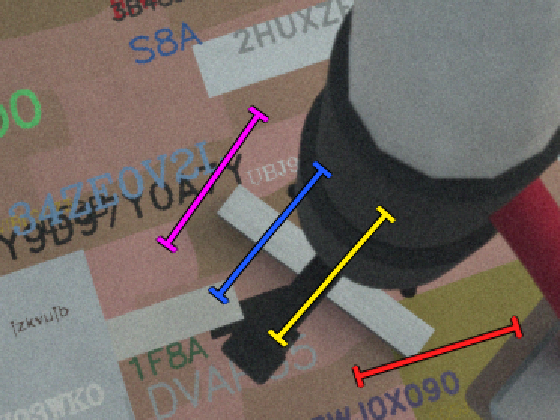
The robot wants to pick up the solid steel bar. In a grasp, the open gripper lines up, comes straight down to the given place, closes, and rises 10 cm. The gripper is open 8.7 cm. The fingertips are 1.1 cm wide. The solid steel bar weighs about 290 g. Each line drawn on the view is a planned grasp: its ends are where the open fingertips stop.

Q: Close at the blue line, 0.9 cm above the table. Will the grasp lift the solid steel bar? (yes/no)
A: yes
